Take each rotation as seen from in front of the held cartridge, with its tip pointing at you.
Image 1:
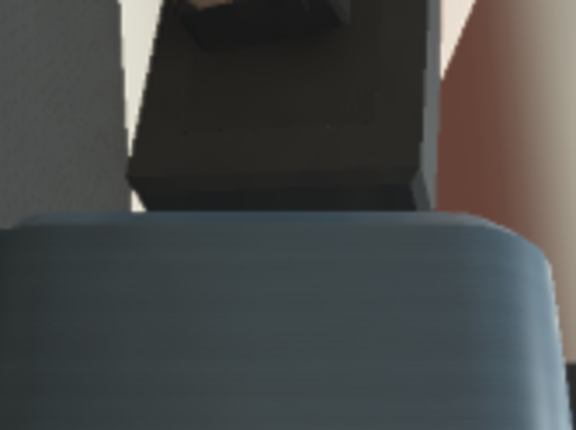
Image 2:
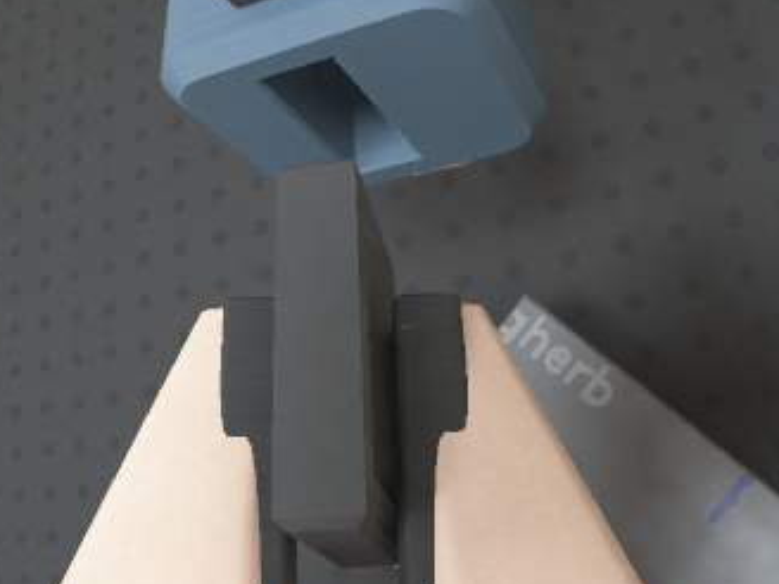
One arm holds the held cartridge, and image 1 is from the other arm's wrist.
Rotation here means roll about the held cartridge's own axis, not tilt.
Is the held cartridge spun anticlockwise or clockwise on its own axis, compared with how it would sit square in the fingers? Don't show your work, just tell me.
clockwise
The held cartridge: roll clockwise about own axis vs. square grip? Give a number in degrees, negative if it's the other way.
12
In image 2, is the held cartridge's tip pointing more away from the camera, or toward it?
away
